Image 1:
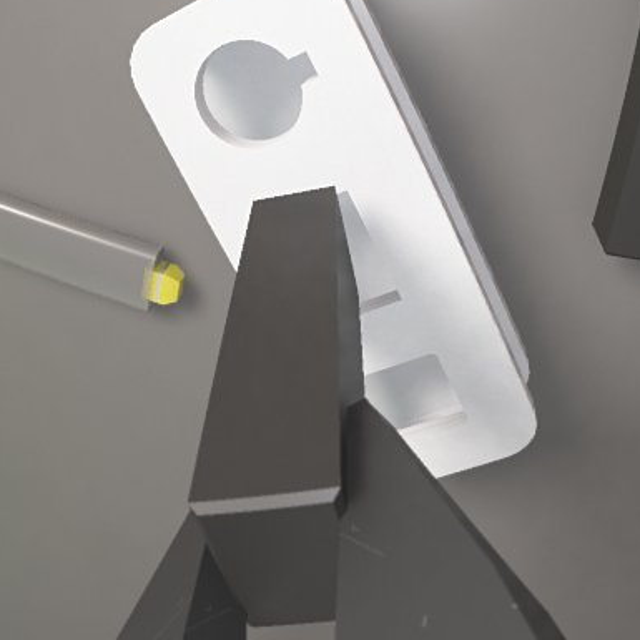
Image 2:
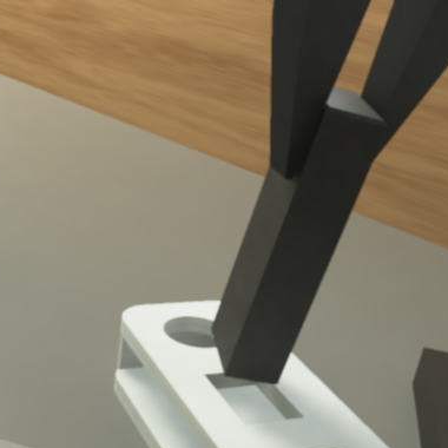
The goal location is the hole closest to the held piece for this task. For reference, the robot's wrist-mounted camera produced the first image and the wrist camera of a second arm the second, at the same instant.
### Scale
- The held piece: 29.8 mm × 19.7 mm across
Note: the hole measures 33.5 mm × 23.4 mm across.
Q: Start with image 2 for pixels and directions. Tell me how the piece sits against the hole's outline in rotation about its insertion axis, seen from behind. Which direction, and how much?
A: Clockwise, 15 degrees
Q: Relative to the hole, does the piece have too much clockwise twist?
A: Yes.
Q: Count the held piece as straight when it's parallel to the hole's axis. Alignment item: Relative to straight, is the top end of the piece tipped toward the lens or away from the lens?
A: The top end is tipped 2° toward the lens.
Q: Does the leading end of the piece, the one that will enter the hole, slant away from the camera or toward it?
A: away
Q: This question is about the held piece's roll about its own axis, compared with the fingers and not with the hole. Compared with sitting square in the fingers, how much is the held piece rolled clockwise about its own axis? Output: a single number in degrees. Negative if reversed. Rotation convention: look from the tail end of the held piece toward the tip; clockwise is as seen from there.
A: 26
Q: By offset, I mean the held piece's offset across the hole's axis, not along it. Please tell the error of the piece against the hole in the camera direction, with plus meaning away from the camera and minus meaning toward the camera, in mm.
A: +8.0 mm
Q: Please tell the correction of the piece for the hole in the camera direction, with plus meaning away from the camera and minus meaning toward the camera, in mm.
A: -8.0 mm
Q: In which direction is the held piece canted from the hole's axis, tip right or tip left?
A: left
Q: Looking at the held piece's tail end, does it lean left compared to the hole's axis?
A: no
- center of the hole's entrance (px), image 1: (334, 262)
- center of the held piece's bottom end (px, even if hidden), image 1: (307, 245)
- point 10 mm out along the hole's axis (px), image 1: (328, 279)
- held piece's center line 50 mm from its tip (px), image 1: (300, 372)
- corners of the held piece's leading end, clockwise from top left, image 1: (259, 202), (331, 188), (352, 286), (285, 298)
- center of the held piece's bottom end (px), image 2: (242, 358)
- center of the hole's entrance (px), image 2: (252, 395)
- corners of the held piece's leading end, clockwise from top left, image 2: (213, 333), (256, 341), (272, 384), (225, 376)
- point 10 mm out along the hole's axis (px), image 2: (257, 371)
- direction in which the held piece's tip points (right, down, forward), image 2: [-0.28, 0.81, 0.51]
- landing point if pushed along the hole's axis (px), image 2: (237, 380)
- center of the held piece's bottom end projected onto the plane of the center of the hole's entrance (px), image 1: (313, 230)
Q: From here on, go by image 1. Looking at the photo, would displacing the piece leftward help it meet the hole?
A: No
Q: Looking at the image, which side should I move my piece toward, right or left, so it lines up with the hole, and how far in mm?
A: Right, 7.8 mm
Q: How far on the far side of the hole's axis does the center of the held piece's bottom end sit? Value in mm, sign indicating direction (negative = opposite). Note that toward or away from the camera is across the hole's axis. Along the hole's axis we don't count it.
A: -6.5
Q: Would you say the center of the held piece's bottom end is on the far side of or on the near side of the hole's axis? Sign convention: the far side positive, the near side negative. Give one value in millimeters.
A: -6.5
